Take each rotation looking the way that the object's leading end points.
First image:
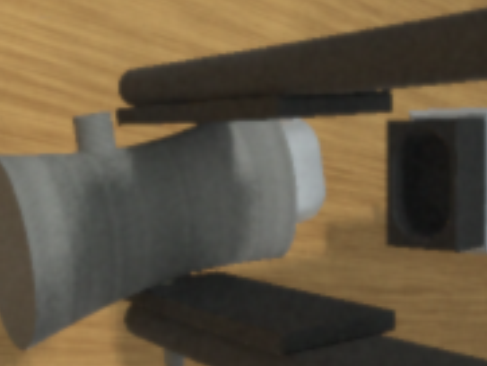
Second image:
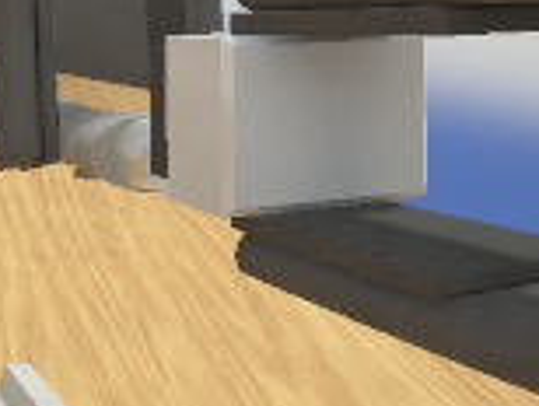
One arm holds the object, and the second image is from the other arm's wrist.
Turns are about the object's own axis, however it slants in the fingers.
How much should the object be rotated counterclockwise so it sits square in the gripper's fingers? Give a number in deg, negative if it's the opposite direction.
-1
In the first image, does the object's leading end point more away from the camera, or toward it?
Away
